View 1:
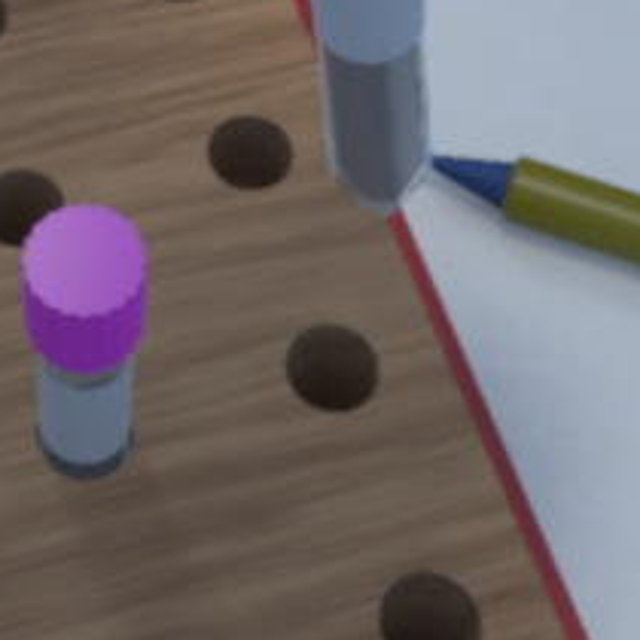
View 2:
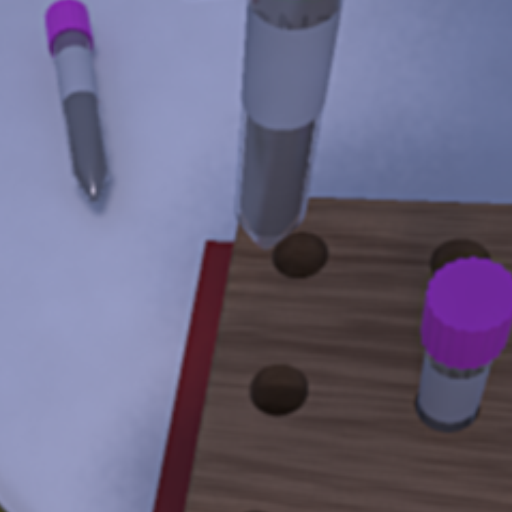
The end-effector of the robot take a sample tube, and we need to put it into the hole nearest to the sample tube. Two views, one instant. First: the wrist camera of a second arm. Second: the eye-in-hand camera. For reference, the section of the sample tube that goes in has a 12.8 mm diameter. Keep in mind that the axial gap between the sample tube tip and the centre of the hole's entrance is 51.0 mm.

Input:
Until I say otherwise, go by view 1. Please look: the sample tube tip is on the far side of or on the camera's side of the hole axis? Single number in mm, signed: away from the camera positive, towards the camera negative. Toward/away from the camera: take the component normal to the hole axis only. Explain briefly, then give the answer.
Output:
View 1: tip at (383,205), hole at (332,367)
View 2: tip at (265,242), hole at (278,389)
Let g be the gap along the axis, d the offset away from view 1's camera, and s the offset to the right in view 1
s ≈ 3.6 mm
In view 1 it looks 20.5 mm out along the axis: 0.48 g + 0.88 d - 0.01 s = 20.5
In view 2 it looks 28.4 mm out along the axis: 0.45 g - 0.67 d + 0.59 s = 28.4
Solving: g = 51.4 mm, d = -4.7 mm
=> -4.7
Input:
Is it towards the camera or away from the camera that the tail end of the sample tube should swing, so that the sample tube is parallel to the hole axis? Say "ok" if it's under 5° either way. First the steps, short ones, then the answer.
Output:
If it were straight, the sample tube would be seen about 33° from end-on
It's seen about 31° from end-on
Its tail end leans 33 - 31 = 2° towards the camera, so its tip points away from the camera
=> ok
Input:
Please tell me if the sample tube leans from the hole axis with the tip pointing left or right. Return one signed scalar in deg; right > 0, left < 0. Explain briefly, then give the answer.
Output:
Tip at (383,205)
30 mm back along its center line: (373,70)
If it were straight, that would be at (405,66)
The difference has a component of 31.0 px left
At about 8.5 px/mm, that's 31.0 / 8.5 = 3.6 mm
Its tail end leans asin(3.6 / 30) = 7° that way, so its tip points right
=> 7
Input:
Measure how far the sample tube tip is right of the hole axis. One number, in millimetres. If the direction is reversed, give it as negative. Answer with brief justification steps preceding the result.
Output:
Tip at (383,205), hole at (332,367)
Gap along the axis ≈ 51.0 mm
Pushed straight in, it lands at (352,402)
Its miss has a component of 25.0 px right
Scale that way ≈ 7.03 px/mm
Offset = 25.0 / 7.03 = 3.6 mm
=> 3.6
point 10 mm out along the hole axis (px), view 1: (337,332)
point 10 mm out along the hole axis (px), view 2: (276,369)
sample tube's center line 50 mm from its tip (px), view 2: (288,52)
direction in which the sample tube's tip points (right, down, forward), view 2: [0.10, 0.35, 0.93]
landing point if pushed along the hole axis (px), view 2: (278,367)
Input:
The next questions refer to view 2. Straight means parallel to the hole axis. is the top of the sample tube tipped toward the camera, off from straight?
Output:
yes
